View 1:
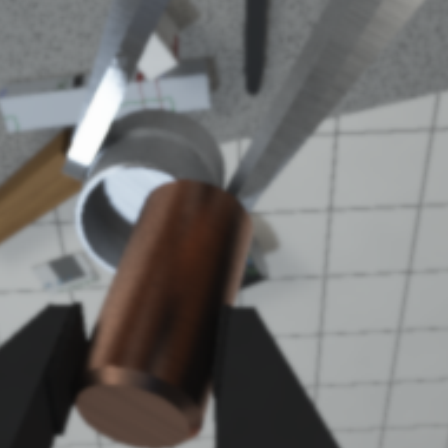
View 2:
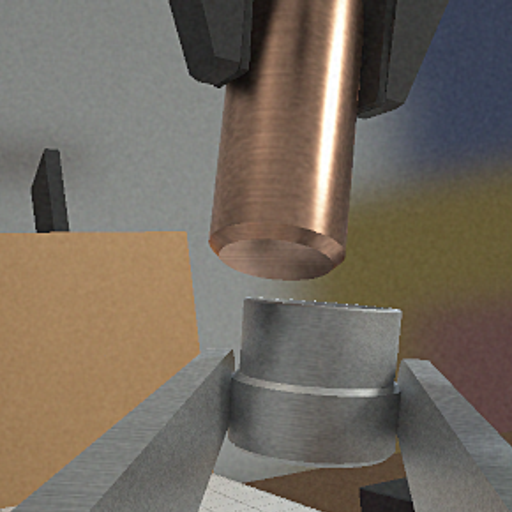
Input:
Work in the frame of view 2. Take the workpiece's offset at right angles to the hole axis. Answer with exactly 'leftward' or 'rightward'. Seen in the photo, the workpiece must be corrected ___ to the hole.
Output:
rightward
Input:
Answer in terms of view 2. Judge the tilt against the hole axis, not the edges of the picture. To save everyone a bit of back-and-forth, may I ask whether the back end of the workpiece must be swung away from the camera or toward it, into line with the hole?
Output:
Toward
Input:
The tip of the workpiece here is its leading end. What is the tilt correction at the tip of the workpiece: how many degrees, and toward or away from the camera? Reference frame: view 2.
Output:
18° away from the camera
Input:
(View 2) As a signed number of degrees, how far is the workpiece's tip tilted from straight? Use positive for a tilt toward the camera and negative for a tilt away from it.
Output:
+18°
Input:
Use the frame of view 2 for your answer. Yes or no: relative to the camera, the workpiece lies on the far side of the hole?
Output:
No
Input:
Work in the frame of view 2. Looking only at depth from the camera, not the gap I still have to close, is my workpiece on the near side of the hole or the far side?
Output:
It's on the near side.
